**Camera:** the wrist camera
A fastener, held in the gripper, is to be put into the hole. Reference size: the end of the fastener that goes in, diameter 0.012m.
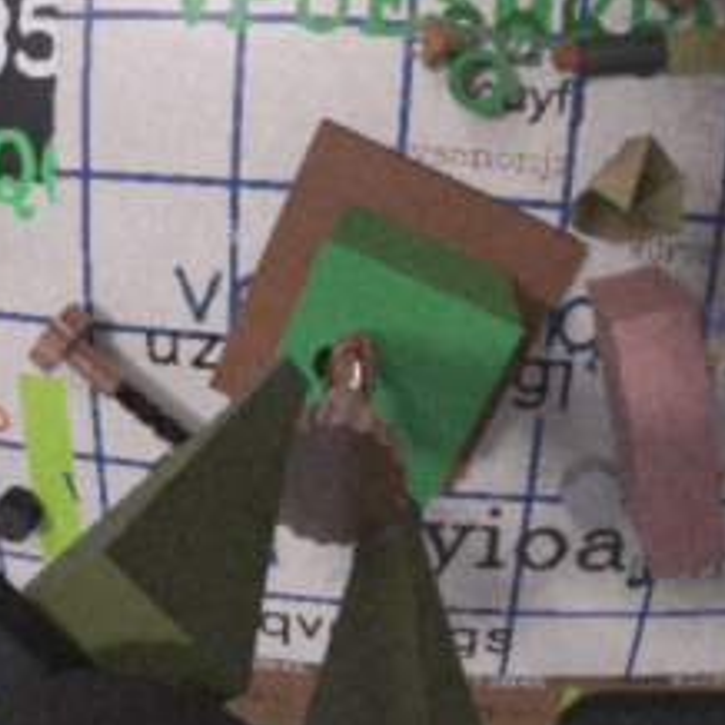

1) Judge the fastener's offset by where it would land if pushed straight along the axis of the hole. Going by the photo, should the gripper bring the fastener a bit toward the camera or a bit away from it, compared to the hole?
A bit away from the camera, 9.1 mm.
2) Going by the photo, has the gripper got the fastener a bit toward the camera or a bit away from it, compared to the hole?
A bit toward the camera, 9.1 mm.
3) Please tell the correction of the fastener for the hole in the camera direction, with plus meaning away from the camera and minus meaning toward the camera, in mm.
+9.1 mm
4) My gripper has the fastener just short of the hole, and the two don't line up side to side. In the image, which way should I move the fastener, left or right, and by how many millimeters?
Left, 4.2 mm
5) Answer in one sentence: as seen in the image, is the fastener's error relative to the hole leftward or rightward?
Its error is rightward.
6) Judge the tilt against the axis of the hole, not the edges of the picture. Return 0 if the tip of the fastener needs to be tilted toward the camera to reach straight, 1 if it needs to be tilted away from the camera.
1
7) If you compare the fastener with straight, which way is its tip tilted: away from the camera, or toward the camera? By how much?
Toward the camera, 2 degrees
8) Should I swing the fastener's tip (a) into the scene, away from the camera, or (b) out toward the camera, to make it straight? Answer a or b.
a
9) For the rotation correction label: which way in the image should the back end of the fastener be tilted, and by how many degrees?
Left, 2°
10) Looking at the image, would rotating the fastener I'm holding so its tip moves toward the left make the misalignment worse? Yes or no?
Yes
